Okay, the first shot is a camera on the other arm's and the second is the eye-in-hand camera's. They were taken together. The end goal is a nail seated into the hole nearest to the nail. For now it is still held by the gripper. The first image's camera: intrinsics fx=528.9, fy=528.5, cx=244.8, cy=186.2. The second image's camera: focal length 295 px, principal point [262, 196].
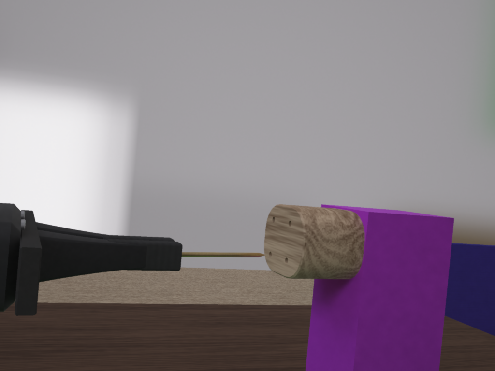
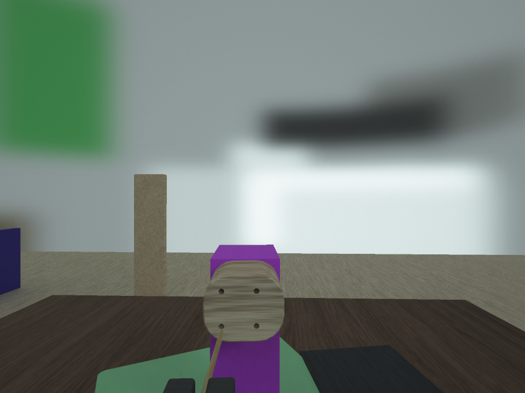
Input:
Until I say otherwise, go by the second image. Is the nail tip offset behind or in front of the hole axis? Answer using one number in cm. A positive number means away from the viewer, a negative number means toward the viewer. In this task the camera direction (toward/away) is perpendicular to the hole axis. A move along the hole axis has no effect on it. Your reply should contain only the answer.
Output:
0.00
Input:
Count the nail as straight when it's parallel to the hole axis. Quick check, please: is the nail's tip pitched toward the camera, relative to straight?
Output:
Yes
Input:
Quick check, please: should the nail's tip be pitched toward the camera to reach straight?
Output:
No
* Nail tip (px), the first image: [265, 254]
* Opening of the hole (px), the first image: [270, 254]
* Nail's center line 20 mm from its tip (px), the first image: [224, 254]
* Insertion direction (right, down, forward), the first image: [0.92, 0.08, 0.39]
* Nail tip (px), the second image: [222, 330]
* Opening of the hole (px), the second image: [221, 326]
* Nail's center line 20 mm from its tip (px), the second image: [215, 354]
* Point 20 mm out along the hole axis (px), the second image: [216, 348]
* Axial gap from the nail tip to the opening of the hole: 0.32 cm
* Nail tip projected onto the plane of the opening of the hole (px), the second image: [222, 327]
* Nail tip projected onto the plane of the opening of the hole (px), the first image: [271, 255]
